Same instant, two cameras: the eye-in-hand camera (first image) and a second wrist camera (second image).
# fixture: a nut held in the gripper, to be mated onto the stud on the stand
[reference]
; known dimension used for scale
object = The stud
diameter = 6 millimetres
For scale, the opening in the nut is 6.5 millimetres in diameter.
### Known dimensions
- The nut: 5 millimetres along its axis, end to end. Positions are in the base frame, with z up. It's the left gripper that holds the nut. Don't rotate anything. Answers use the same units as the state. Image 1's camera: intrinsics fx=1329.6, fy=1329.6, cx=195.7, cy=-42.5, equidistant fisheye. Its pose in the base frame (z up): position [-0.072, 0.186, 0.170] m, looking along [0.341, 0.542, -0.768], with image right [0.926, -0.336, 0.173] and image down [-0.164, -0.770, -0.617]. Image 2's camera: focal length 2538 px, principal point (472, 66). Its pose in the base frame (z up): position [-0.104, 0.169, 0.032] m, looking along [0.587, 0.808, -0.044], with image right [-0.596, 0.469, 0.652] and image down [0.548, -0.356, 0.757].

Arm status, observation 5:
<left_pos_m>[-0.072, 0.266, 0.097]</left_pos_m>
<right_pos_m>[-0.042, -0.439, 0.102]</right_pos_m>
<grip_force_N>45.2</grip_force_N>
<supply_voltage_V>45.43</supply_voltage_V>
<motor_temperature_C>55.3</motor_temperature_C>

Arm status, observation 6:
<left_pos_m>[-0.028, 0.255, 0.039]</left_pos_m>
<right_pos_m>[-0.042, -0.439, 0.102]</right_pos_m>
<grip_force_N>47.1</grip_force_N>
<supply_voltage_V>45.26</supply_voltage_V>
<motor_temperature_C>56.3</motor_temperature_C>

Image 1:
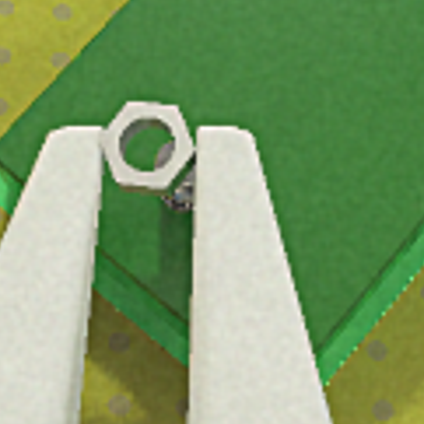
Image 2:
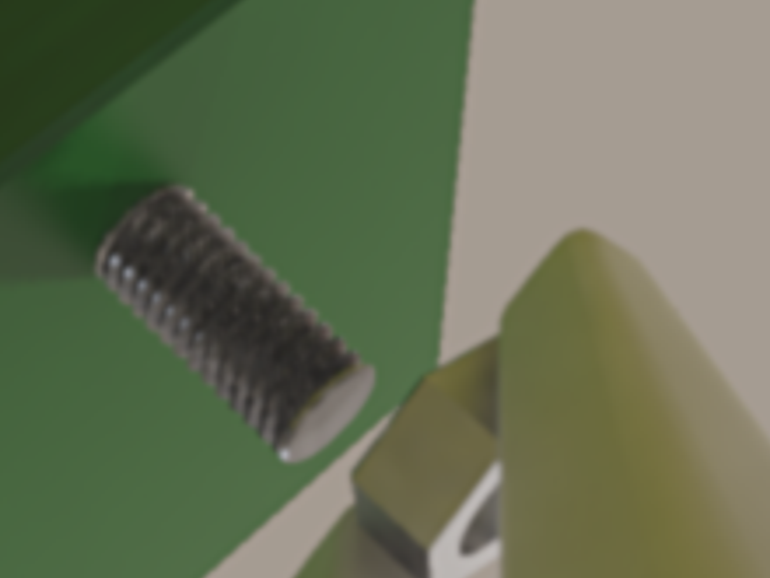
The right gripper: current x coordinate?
-0.042
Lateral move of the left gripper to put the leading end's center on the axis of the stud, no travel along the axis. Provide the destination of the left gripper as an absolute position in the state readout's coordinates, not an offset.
[-0.025, 0.254, 0.040]
